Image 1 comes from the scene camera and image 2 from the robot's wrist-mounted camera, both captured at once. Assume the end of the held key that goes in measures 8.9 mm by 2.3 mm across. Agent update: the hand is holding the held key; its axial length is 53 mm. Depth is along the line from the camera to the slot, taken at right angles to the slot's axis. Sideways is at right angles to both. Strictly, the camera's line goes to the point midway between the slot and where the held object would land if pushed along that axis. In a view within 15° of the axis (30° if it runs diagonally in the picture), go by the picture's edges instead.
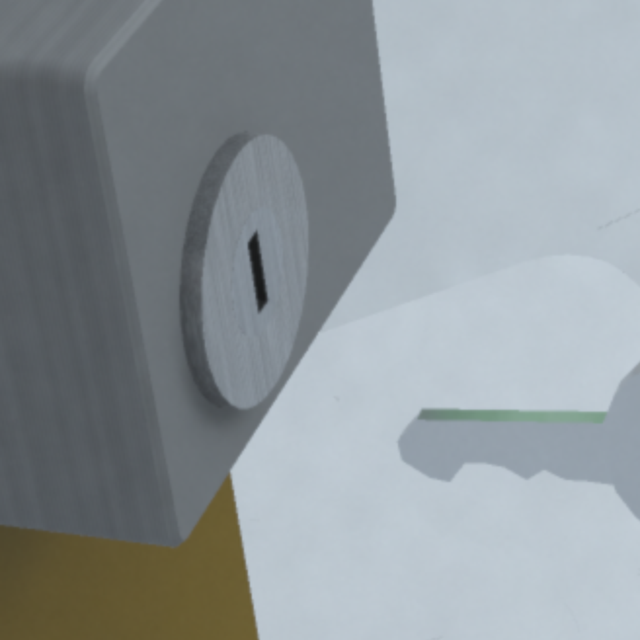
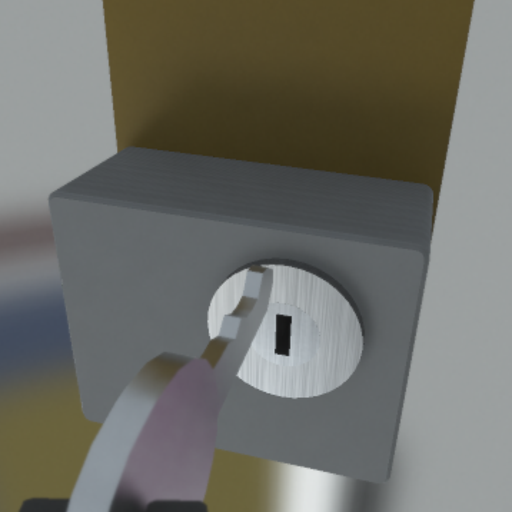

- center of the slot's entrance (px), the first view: (257, 272)
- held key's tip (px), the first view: (402, 445)
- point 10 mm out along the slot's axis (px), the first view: (340, 281)
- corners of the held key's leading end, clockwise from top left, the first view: (403, 430), (407, 449), (401, 460), (397, 441)
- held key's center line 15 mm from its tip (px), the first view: (523, 447)
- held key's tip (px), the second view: (265, 275)
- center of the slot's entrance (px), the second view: (283, 335)
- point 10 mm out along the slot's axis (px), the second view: (269, 366)
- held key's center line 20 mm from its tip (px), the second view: (220, 363)
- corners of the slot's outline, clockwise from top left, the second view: (276, 313), (291, 316), (289, 356), (274, 353)
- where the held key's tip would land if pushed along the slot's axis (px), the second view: (288, 234)
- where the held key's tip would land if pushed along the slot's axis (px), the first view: (281, 430)

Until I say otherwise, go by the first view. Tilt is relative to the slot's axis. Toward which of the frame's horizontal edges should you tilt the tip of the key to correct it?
Toward the top edge

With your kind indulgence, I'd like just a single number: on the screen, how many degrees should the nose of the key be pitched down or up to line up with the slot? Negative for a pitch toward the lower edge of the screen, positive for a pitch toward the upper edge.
+5.4°

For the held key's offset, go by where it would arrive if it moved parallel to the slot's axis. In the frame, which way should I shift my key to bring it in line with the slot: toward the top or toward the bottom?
top

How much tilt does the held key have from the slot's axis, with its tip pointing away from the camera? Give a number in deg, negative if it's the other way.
2.6

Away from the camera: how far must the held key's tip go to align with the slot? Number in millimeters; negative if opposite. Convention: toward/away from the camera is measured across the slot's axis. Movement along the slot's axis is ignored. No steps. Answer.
-12.9

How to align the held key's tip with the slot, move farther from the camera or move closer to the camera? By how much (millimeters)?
12.9 mm closer
